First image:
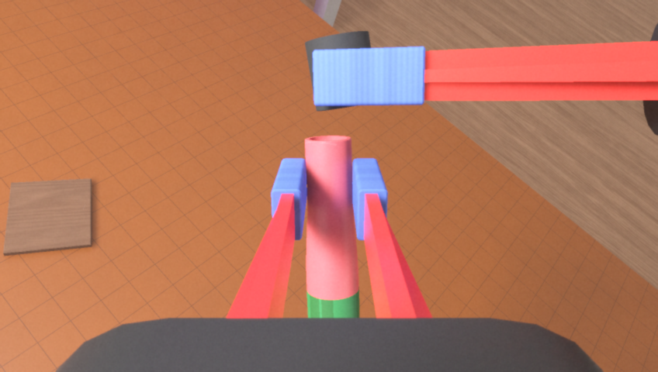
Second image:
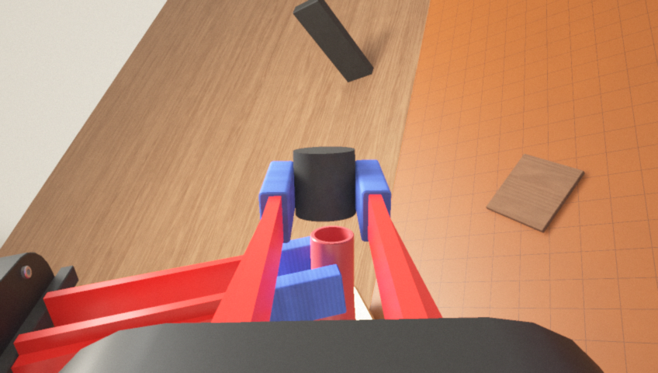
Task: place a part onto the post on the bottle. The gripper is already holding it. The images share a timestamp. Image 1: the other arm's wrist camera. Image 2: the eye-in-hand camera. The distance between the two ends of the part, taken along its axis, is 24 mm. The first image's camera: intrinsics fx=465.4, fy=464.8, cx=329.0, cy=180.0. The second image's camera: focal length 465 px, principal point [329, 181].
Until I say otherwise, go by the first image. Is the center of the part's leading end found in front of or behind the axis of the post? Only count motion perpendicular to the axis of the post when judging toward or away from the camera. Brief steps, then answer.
The first image: leading end at [347, 105], post at [328, 138]
The second image: leading end at [325, 213], post at [332, 234]
Let g be the gap along the axis, d the offset away from the first image's camera, and s the offset to the right in the first image
s ≈ 7.3 mm
In the first image it looks 11.2 mm out along the axis: 0.99 g + 0.12 d = 11.2
In the second image it looks -2.3 mm across the axis (right is positive): 0.98 d + 0.17 s = -2.3
Solving: g = 11.8 mm, d = -3.6 mm
Answer: in front

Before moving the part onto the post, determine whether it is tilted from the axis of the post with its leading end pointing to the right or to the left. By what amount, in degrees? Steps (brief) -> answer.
Leading end at [347, 105]
20 mm back along its center line: [338, 48]
If it were straight, that would be at [346, 47]
The difference has a component of 7.8 px to the left
At about 2.91 px/mm, that's 7.8 / 2.91 = 2.7 mm
Its tail end leans asin(2.7 / 20) = 8° that way, so its leading end points to the right
Answer: right, 8°
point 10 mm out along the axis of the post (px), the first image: [327, 110]
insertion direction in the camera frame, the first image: [0.03, 0.98, 0.21]
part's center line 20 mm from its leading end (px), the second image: [324, 159]
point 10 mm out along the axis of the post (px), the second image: [331, 210]
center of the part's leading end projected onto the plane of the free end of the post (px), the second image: [326, 243]
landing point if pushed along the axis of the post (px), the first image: [348, 138]
